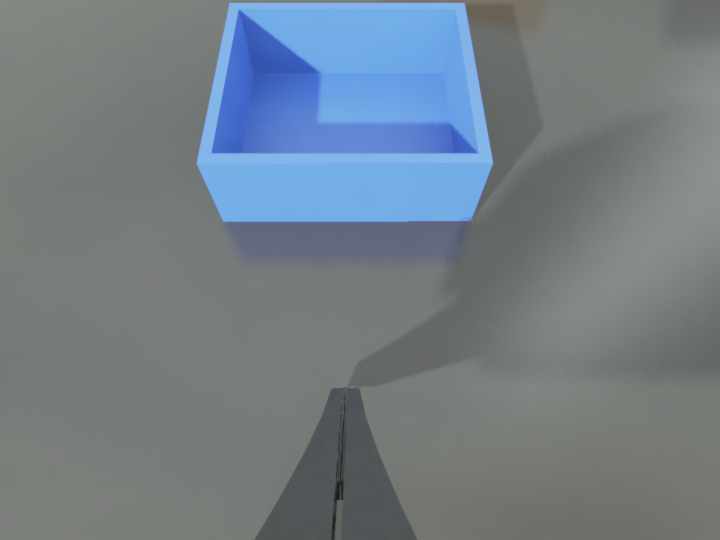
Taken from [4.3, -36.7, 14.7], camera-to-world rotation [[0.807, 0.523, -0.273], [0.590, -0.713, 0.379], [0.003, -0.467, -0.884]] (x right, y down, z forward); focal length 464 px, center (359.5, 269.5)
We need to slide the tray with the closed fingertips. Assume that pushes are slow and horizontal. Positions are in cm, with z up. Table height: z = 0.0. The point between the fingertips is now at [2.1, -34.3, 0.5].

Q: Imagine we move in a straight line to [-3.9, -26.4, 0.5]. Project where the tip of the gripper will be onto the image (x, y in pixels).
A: [344, 145]

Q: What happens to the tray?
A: It slides along with almost no turn.
